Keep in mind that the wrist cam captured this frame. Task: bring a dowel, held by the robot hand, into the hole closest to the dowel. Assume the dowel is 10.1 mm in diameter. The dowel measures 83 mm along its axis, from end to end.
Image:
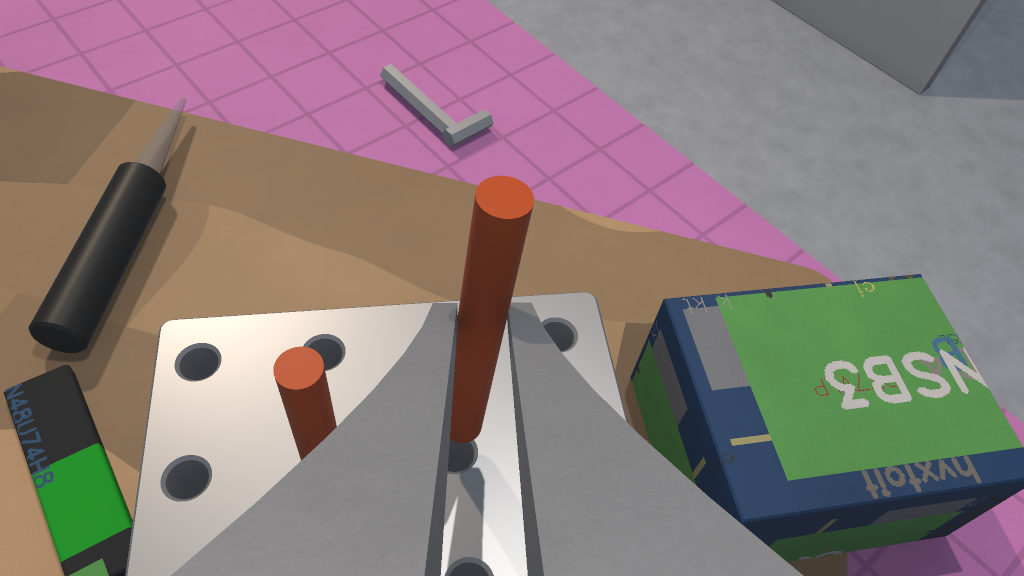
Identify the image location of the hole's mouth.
(454, 451)

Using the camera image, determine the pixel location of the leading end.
(462, 424)

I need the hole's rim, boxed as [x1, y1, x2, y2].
[435, 433, 474, 470]

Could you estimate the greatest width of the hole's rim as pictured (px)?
39 px

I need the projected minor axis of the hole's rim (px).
36 px

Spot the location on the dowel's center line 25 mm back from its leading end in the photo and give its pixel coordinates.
(471, 374)

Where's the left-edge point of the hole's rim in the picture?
(435, 450)

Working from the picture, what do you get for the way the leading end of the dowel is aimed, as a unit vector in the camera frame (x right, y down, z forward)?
[-0.13, 0.60, 0.79]

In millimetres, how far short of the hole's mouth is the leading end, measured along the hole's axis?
10.1 mm

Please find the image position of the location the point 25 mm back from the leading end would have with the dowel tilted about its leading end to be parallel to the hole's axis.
(466, 376)

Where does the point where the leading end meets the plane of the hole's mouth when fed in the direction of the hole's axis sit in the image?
(460, 441)

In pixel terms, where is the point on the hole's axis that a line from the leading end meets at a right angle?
(456, 435)

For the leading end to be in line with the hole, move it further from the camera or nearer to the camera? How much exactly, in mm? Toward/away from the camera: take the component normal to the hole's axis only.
Nearer, 3.0 mm

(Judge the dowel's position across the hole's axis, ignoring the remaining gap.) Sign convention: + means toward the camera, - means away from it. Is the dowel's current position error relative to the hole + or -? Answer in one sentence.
The error is -.

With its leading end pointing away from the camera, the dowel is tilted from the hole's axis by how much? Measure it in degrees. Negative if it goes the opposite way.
-1

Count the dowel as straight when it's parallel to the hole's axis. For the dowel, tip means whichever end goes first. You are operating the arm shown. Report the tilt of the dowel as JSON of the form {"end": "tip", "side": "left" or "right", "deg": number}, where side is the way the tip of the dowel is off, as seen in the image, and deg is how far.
{"end": "tip", "side": "left", "deg": 3}

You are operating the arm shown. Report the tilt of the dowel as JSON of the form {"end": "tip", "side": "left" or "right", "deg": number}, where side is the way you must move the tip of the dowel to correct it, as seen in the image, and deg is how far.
{"end": "tip", "side": "right", "deg": 3}
